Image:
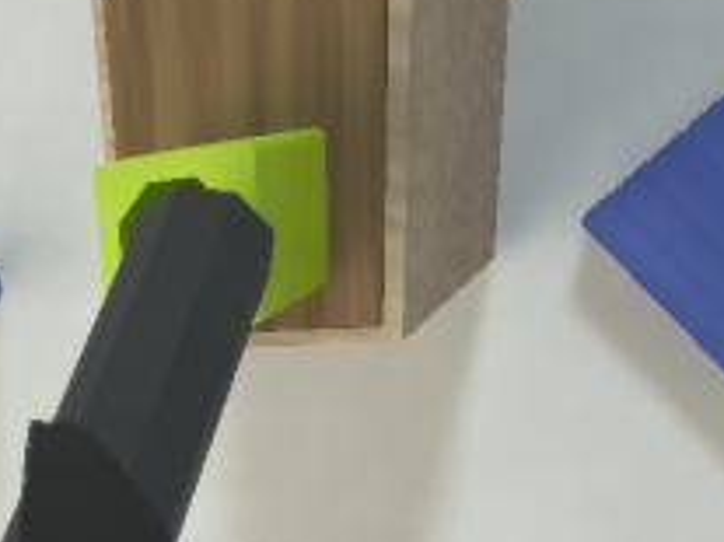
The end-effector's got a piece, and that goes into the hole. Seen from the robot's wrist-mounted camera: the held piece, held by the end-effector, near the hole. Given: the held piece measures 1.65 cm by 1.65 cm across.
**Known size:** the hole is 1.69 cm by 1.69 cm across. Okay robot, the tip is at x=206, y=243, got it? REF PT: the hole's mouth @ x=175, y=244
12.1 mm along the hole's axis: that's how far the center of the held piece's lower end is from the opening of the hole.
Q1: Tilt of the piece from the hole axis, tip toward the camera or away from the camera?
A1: toward
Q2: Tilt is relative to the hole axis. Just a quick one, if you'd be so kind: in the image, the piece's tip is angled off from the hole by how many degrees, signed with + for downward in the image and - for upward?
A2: -34°
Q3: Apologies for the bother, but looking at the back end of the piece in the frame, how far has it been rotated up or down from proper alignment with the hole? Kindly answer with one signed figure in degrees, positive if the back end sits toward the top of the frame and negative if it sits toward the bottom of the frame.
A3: -34°
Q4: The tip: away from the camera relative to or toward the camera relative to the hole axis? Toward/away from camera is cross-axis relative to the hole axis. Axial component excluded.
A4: toward
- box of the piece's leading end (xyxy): [141, 186, 274, 294]
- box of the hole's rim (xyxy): [118, 177, 234, 308]
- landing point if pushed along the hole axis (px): x=240, y=230
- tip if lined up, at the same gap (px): x=138, y=258
